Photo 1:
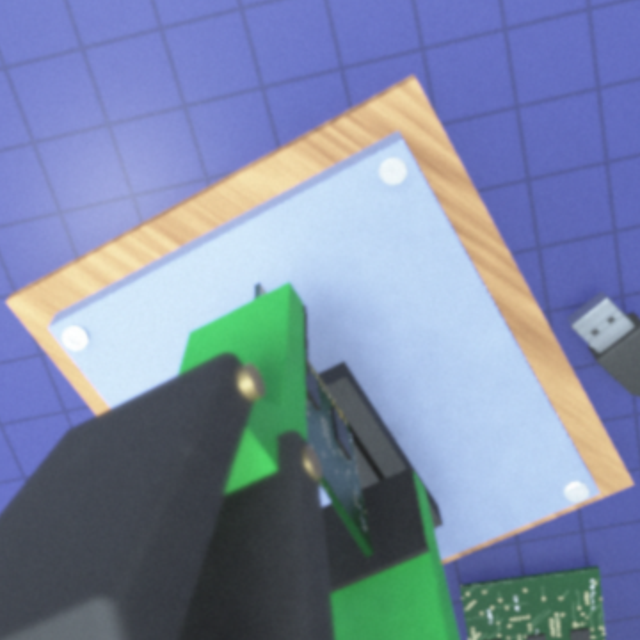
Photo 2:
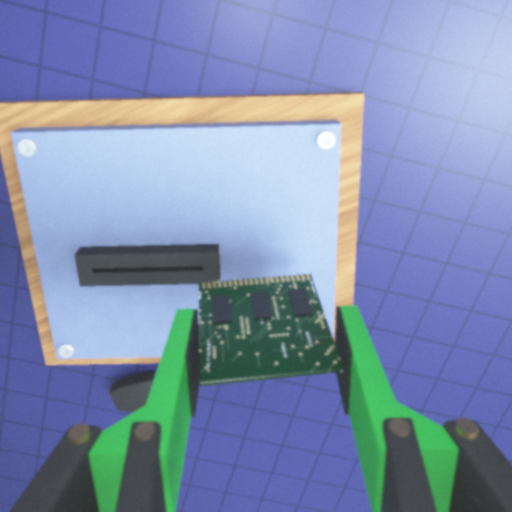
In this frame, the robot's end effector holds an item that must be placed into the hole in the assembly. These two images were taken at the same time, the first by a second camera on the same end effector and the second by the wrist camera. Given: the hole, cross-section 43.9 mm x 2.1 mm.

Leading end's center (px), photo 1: (302, 354)
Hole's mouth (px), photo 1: (372, 464)
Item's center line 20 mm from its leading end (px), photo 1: (306, 395)
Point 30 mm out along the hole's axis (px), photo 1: (385, 556)
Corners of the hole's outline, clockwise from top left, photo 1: (329, 407), (336, 403), (413, 518), (406, 521)
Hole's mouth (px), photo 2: (147, 269)
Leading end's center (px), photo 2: (255, 279)
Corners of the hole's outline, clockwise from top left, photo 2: (91, 268), (203, 266), (203, 270), (92, 273)
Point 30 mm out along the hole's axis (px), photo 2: (129, 316)
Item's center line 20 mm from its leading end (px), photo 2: (261, 314)
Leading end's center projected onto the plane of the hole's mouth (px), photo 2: (255, 272)
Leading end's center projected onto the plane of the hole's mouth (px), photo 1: (301, 343)
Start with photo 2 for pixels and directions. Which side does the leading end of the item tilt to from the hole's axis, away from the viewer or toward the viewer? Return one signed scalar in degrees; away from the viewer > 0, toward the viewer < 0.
-4
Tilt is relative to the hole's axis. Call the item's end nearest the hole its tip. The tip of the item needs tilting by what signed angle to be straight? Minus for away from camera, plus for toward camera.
-4°
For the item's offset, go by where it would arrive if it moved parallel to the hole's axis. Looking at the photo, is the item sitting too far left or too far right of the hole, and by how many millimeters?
Too far right, 41.8 mm
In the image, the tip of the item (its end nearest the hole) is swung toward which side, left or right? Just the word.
left
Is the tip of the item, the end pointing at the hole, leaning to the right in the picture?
No
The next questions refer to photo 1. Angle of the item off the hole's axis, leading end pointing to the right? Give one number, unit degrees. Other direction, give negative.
-3
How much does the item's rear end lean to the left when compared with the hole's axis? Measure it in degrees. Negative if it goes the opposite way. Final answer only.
-3
